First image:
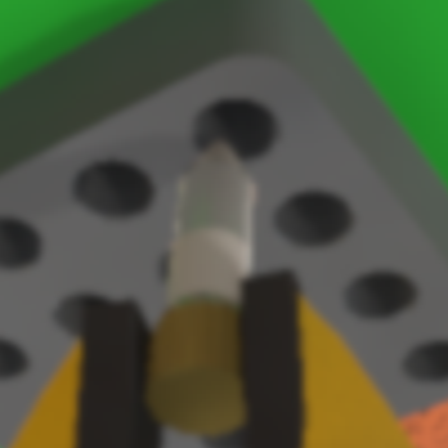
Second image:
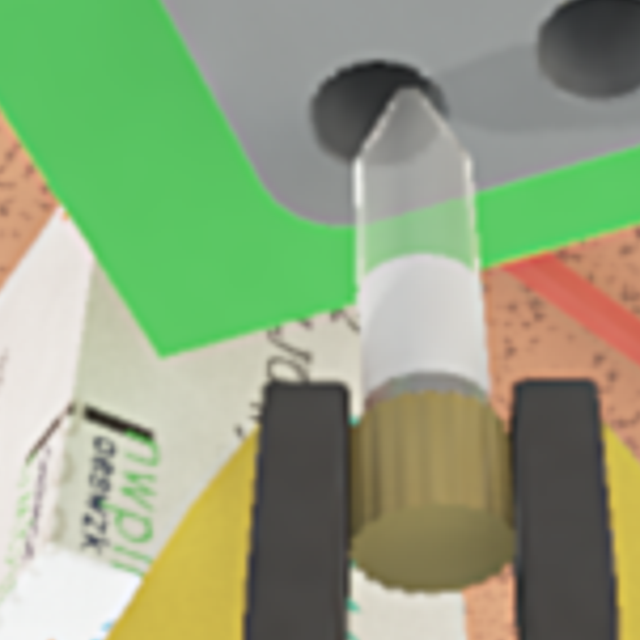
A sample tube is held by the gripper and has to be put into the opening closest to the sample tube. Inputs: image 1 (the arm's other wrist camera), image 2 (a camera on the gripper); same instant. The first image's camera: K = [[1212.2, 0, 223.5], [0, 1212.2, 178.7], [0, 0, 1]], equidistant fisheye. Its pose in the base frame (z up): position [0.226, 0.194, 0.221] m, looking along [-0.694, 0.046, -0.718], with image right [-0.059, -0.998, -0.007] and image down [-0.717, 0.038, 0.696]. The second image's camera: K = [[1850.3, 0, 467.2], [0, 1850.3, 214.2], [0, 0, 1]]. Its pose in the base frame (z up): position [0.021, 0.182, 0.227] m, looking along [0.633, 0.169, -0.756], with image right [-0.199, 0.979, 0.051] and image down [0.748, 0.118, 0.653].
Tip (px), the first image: (219, 148)
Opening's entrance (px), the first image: (235, 132)
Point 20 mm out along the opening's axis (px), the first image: (235, 241)
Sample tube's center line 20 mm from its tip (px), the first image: (211, 245)
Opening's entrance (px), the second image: (377, 116)
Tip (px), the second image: (409, 98)
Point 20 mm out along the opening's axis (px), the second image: (381, 272)
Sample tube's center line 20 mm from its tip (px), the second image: (418, 273)
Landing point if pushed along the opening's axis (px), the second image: (409, 96)
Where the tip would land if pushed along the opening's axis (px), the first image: (219, 147)
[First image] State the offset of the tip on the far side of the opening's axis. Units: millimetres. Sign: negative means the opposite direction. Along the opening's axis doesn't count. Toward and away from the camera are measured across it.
2.7
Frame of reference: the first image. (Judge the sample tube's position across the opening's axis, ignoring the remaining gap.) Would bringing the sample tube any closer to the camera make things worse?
No
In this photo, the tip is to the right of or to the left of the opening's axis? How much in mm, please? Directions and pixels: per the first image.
Left, 2.1 mm
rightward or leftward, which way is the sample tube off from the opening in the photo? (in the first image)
leftward
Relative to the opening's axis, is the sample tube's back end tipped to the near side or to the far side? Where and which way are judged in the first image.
Near side
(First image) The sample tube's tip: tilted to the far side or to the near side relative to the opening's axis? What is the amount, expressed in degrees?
Far side, 6°
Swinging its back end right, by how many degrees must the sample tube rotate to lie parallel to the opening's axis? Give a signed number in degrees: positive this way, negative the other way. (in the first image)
2
